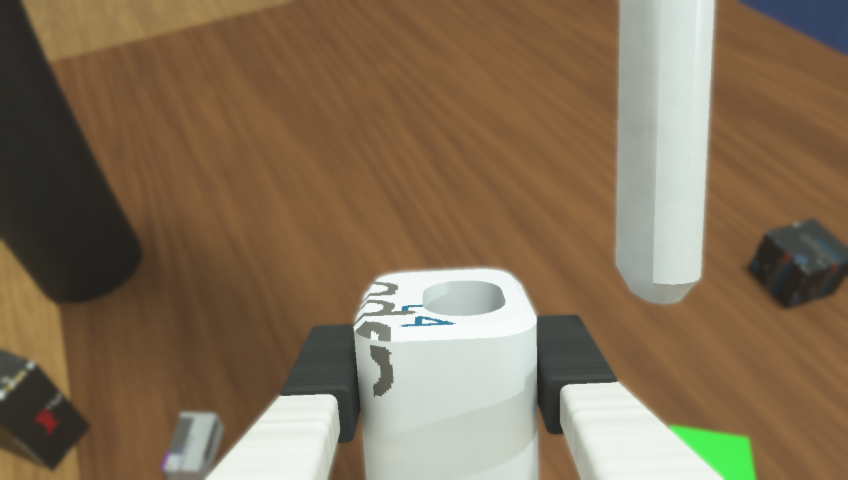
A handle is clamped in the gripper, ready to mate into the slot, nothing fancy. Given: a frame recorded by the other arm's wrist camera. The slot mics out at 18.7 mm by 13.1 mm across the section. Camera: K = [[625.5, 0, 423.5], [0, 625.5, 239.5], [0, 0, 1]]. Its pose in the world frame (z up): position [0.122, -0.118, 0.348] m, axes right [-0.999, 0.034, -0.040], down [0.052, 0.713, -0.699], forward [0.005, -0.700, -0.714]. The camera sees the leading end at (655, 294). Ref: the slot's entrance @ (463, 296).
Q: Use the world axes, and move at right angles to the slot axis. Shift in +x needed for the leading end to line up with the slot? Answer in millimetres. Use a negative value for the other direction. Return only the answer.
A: +29.4

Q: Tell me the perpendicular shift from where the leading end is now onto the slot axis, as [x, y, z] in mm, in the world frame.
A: [29.4, -3.7, -2.4]

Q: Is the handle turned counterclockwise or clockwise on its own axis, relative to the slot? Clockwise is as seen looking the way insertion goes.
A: Counterclockwise

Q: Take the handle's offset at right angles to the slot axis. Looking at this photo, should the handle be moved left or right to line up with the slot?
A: It should be moved left.

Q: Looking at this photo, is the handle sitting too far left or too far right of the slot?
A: It's sitting too far right.

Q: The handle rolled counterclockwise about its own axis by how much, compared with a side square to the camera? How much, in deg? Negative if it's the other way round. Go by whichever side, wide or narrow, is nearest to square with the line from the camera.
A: +31
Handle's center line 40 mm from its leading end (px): (664, 21)
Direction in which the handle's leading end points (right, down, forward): [0.06, 0.97, 0.24]
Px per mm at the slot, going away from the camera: 2.1

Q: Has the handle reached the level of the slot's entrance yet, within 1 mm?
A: Yes
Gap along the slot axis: 0.2 mm
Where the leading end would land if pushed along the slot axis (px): (655, 295)
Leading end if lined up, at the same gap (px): (463, 295)
